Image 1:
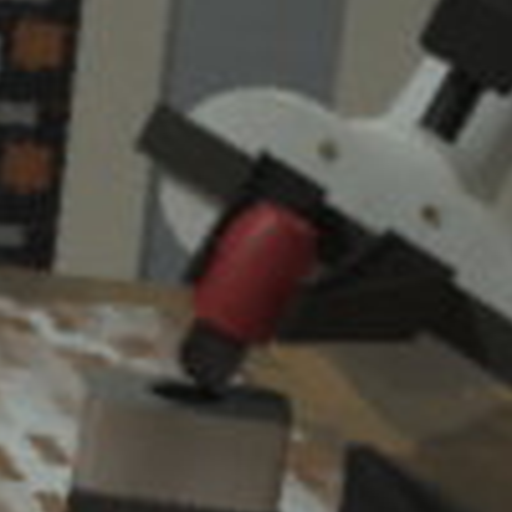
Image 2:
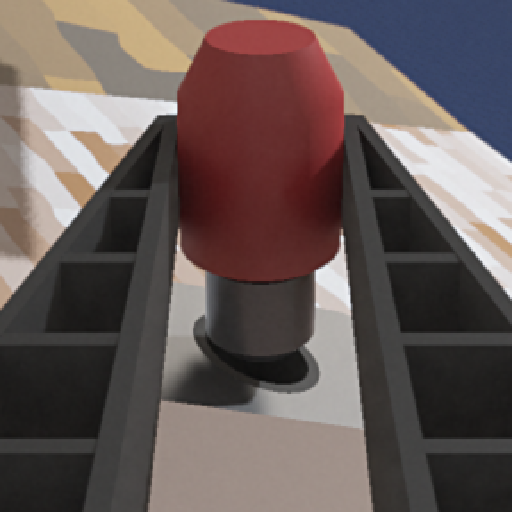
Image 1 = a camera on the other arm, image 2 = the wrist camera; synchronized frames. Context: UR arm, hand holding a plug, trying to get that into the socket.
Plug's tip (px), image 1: (198, 375)
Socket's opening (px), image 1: (187, 393)
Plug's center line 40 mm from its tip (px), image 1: (287, 220)
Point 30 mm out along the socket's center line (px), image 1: (206, 259)
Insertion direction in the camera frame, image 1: [-0.09, 0.94, 0.32]
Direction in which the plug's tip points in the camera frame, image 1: [-0.42, 0.80, 0.42]
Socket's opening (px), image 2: (256, 351)
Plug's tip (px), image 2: (260, 341)
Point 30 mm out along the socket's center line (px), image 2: (345, 151)
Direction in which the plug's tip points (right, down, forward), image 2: [0.00, 0.92, 0.38]
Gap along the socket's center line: 4 mm
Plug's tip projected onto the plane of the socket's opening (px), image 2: (250, 364)
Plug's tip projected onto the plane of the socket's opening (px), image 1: (196, 390)

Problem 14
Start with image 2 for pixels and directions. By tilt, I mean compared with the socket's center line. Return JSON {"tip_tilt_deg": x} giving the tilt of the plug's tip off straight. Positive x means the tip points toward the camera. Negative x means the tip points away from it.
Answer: {"tip_tilt_deg": -6}

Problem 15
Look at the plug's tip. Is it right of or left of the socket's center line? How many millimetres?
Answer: 0 mm

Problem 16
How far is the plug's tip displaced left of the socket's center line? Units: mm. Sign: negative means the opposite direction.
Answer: 0

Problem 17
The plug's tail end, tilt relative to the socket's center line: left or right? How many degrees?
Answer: Left, 20°

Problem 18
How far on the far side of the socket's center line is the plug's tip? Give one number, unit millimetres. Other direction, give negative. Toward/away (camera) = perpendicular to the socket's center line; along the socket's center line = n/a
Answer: -4

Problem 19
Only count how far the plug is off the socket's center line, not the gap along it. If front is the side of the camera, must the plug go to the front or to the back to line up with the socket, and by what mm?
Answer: To the back, 4 mm.

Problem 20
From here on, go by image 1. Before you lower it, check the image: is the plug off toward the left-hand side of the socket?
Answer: No

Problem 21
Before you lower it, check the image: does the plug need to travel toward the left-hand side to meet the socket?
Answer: Yes

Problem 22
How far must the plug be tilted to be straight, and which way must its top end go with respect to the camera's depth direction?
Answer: 4 degrees, top end away from the camera
